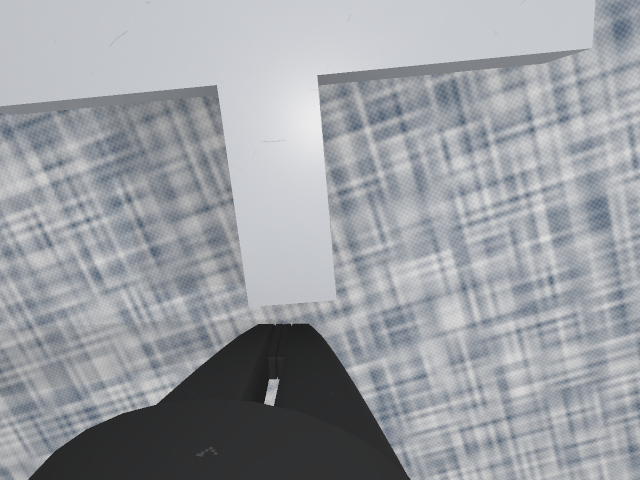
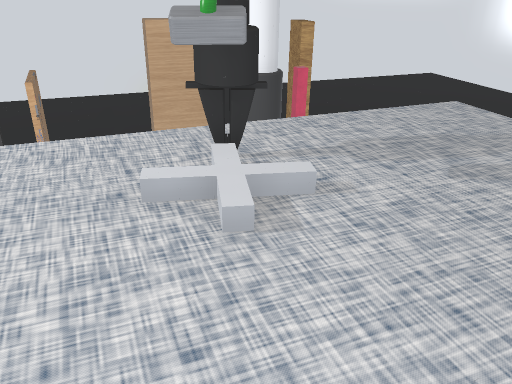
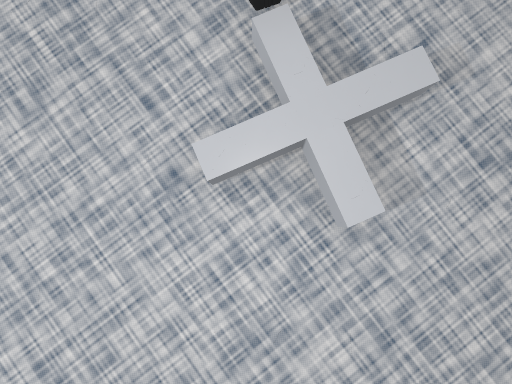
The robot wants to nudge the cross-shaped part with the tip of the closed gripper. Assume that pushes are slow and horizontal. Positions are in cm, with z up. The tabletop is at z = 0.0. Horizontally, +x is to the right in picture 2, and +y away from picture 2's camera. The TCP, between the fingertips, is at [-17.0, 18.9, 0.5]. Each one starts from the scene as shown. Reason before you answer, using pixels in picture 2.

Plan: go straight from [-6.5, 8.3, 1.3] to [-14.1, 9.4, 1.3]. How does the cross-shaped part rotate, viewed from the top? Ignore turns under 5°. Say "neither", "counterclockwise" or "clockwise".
Center of mass: [229, 180]
Path: [336, 187] to [253, 181]
Looking along the push, its line passes 0.1 cm left of the center of mass.
The fingertip meets that side 73° from head-on, so it slides along it, and the force ends up right of the center of mass.
That turns it counterclockwise.
Answer: counterclockwise

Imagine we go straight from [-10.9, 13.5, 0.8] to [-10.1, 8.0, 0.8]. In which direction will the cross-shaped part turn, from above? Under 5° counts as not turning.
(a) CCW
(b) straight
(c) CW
Center of mass: [229, 180]
Path: [284, 169] to [297, 193]
Looking along the push, its line passes 5.9 cm left of the center of mass.
Pushing on the left turns it clockwise.
Answer: c

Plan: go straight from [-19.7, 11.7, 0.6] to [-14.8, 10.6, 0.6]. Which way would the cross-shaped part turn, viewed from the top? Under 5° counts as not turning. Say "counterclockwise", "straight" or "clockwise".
Center of mass: [229, 180]
Path: [195, 177] to [246, 183]
Looking along the push, its line passes 1.2 cm left of the center of mass.
Pushing on the left turns it clockwise.
Answer: clockwise

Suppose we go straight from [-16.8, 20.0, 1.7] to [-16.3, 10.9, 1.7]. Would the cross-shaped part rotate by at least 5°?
Center of mass: [229, 180]
Path: [230, 139] to [229, 170]
The line of the push goes through the center of mass.
That leaves almost no lever to turn it.
Answer: No.

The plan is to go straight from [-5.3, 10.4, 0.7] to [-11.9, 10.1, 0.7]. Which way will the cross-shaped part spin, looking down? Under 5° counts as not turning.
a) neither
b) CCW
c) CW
Center of mass: [229, 180]
Path: [344, 184] to [276, 185]
The line of the push goes through the center of mass.
That leaves almost no lever to turn it.
Answer: a

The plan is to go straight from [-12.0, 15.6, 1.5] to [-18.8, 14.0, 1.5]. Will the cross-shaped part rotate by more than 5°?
Center of mass: [229, 180]
Path: [273, 156] to [207, 161]
Looking along the push, its line passes 4.7 cm right of the center of mass.
Pushing on the right turns it counterclockwise.
Answer: Yes

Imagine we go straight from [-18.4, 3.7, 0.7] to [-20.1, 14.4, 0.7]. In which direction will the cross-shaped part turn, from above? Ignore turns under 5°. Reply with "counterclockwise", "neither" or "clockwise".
Center of mass: [229, 180]
Path: [199, 216] to [196, 166]
Looking along the push, its line passes 3.0 cm left of the center of mass.
Pushing on the left turns it clockwise.
Answer: clockwise
